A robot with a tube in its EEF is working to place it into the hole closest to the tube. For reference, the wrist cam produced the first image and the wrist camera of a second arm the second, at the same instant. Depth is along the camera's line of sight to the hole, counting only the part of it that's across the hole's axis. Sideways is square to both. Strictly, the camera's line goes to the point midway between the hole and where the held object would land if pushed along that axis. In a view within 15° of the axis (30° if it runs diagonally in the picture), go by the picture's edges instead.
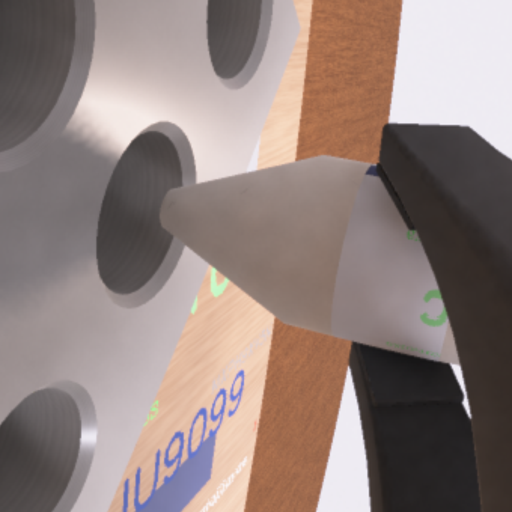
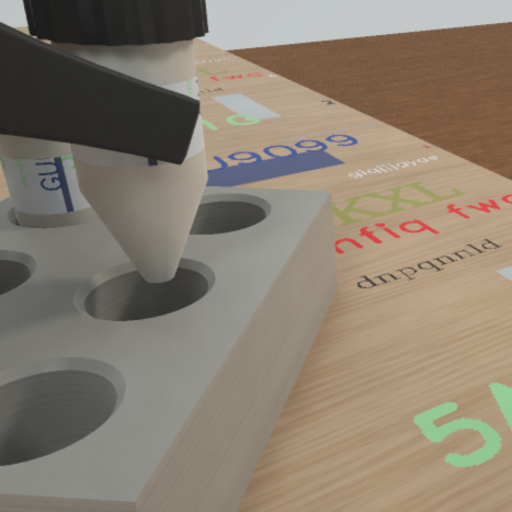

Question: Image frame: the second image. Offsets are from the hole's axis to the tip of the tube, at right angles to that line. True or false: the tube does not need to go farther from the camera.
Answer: True
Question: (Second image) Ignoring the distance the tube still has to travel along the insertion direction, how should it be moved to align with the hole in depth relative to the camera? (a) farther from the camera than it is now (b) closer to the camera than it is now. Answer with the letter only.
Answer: b
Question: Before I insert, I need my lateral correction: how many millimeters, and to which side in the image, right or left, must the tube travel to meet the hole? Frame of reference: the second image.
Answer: 3.4 mm, left
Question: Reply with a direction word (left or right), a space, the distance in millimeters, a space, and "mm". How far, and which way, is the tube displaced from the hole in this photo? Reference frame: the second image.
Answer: right 3.4 mm
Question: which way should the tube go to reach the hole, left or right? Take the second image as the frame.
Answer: left
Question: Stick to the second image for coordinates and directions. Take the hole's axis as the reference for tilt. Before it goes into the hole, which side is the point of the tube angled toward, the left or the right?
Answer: It's angled toward the left.
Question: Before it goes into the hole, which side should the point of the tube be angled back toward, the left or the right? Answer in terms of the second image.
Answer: It should be angled back toward the right.
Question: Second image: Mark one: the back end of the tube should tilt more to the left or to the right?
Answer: left
